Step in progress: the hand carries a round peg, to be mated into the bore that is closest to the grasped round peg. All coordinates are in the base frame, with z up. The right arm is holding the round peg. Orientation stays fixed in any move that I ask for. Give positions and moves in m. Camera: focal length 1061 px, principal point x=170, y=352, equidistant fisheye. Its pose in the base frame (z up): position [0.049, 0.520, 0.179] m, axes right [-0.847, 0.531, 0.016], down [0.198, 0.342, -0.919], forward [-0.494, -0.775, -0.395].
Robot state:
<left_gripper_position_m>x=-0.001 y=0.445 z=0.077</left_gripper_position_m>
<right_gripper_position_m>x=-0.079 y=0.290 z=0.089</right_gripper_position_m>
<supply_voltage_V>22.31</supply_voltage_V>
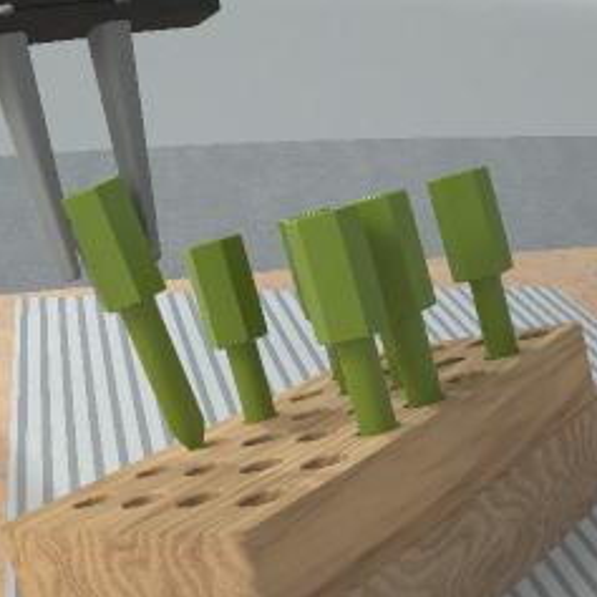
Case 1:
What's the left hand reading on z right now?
0.077 m

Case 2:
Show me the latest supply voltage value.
22.31 V
